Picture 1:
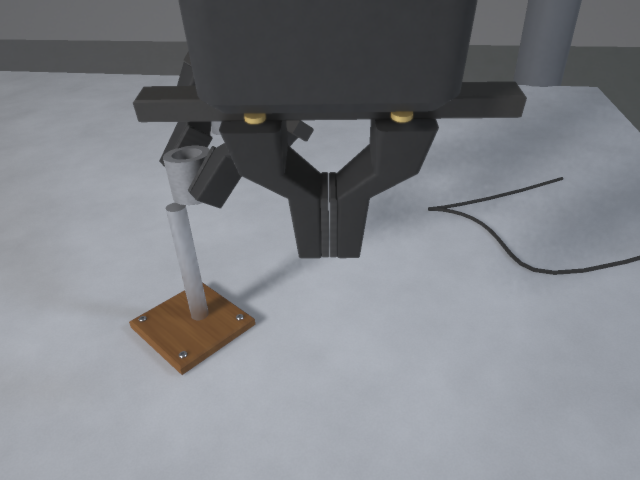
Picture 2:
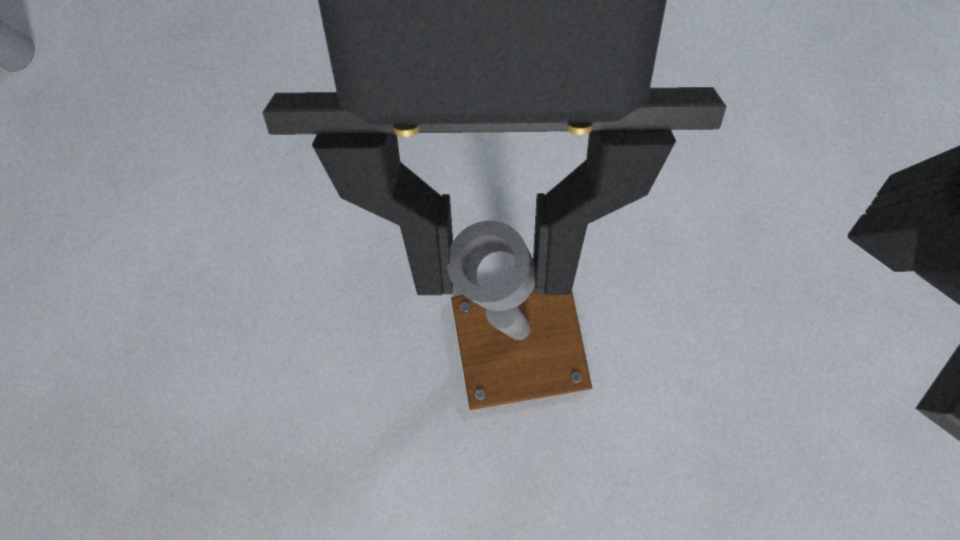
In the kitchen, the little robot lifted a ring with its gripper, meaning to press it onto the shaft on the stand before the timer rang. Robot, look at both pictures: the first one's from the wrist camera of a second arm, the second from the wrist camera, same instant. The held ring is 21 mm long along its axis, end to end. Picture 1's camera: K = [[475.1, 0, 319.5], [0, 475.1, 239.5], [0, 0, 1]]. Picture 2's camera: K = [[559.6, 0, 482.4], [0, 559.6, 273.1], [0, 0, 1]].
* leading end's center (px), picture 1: (195, 195)
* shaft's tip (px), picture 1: (175, 206)
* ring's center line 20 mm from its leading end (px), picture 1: (187, 155)
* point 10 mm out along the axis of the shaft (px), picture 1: (171, 187)
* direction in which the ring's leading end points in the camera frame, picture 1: [0.06, 0.85, 0.52]
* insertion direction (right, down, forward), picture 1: [0.03, 0.83, 0.55]
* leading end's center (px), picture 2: (499, 274)
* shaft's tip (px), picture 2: (501, 312)
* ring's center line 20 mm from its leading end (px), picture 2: (488, 261)
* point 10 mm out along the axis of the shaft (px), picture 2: (498, 308)
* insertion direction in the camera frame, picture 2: [0.13, 0.17, 0.98]
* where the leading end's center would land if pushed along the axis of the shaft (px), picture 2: (500, 275)
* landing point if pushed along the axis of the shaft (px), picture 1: (196, 199)
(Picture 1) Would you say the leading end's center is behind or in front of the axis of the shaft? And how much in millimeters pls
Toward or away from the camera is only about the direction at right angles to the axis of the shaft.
behind, 3.5 mm
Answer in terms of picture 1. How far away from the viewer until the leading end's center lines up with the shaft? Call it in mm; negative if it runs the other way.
-3.5
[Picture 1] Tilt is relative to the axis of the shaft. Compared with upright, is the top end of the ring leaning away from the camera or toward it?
away
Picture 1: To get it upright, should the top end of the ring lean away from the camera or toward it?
toward
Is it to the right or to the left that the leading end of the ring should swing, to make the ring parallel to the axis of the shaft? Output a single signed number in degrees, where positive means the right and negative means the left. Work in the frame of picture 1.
-1
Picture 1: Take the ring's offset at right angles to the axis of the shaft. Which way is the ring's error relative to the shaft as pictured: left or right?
Right
